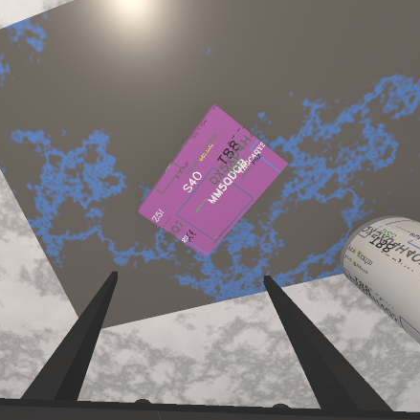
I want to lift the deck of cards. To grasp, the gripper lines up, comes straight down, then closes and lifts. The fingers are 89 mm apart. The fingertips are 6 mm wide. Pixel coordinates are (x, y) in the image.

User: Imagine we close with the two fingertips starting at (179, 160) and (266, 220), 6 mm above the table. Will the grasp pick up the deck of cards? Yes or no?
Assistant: No
